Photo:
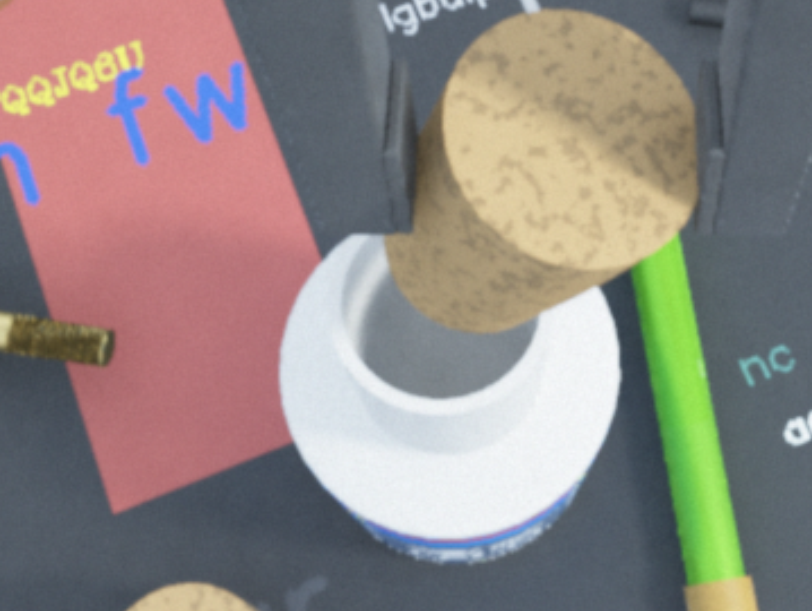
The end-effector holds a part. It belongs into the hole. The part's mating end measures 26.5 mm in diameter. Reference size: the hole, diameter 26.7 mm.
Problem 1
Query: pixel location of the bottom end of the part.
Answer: [474, 242]

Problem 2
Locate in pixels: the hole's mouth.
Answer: [441, 300]

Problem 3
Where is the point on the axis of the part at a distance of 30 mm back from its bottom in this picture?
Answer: [555, 159]

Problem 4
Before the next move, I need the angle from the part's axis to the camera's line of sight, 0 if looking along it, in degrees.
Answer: 24°

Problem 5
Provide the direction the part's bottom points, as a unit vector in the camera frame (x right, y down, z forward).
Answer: [-0.34, 0.33, 0.88]

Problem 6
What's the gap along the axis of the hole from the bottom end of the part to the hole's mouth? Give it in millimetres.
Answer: Can't tell exactly when looking along the axis: roughly 8 to 27 mm. A side view would help.

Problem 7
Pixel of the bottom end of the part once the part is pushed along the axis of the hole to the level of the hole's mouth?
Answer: [475, 272]

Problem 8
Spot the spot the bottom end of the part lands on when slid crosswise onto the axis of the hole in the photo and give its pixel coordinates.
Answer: [438, 272]

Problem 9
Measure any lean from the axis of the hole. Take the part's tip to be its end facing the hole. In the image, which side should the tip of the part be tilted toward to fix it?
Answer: Right

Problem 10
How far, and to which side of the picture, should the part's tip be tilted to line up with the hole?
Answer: 17° to the right

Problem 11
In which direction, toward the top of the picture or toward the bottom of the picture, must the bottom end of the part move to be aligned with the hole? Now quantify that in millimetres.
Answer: down, 3.8 mm

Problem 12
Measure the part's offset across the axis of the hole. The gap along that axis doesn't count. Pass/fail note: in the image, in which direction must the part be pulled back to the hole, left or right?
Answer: Left

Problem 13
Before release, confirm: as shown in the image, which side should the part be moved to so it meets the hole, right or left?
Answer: Left

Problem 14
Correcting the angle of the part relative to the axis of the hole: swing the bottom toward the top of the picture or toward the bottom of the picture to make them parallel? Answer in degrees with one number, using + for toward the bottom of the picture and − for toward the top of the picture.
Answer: -1

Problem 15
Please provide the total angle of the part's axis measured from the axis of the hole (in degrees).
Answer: 17°
